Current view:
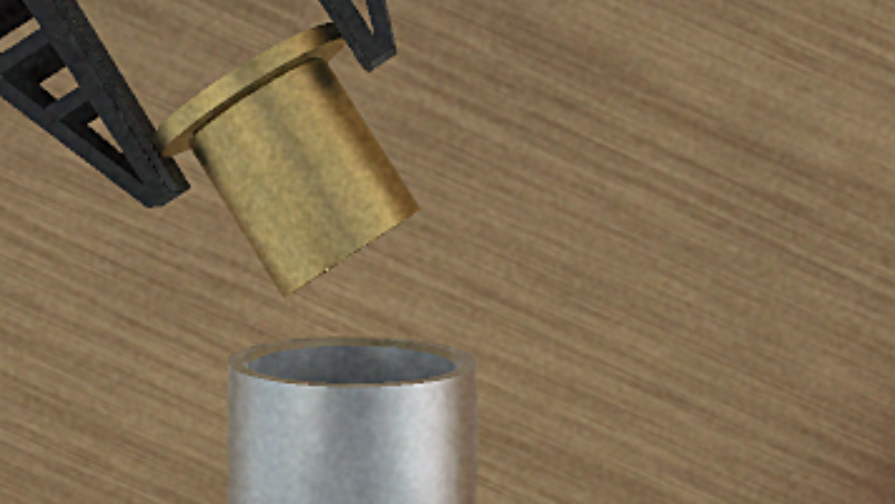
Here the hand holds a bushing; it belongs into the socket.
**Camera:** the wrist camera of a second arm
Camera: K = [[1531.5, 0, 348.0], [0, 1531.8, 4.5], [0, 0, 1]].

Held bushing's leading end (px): [352, 253]
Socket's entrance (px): [352, 359]
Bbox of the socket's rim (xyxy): [248, 340, 456, 382]
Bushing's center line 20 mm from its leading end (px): [249, 90]
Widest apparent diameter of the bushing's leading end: 164 px
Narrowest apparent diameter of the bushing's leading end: 2 px
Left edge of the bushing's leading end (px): [283, 298]
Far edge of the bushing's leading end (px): [357, 251]
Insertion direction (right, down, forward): [0.00, 1.00, -0.03]
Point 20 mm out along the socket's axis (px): [353, 161]
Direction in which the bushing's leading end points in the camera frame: [0.54, 0.83, -0.15]
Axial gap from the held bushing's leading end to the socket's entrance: 10 mm
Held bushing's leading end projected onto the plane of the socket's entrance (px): [352, 356]
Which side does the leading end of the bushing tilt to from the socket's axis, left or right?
Right
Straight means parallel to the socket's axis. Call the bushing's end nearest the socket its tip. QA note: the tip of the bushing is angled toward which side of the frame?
Right
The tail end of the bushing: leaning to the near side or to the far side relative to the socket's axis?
Far side
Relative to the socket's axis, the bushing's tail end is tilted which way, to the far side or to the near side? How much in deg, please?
Far side, 8 degrees
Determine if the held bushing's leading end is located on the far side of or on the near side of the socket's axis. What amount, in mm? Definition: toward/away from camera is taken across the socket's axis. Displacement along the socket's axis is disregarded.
Far side, 2 mm
